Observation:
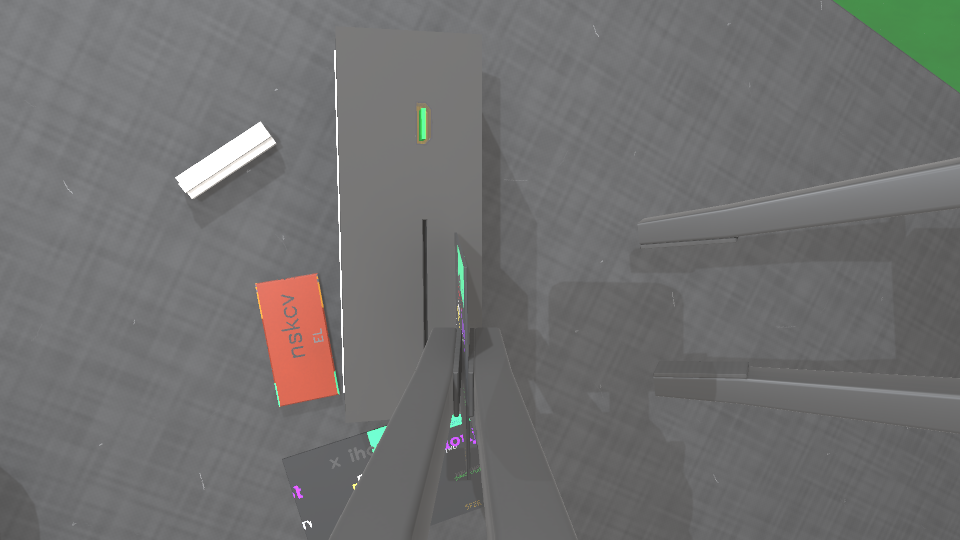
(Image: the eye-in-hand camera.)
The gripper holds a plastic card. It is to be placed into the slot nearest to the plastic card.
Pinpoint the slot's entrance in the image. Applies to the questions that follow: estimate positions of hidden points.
(425, 292)
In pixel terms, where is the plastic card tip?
(457, 303)
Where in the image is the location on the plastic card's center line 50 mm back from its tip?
(461, 338)
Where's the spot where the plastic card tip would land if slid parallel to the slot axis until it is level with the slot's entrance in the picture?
(455, 302)
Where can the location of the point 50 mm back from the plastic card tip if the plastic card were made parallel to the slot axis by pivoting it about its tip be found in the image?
(487, 330)
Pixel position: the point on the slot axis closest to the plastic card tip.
(426, 293)
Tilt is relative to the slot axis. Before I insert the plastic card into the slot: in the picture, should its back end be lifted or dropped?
Lifted
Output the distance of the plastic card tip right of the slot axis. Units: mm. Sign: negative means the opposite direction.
11.4
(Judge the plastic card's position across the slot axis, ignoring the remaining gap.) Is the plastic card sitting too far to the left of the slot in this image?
No
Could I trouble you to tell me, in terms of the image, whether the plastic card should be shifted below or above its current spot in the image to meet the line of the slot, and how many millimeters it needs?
Above, 4.3 mm
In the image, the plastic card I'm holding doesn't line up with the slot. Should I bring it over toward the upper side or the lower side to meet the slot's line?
upper
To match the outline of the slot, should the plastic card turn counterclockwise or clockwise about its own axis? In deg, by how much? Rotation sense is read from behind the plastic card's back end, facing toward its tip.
Clockwise, 1°
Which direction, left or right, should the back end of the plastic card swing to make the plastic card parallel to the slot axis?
Right
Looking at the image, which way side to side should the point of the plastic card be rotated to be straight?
Left
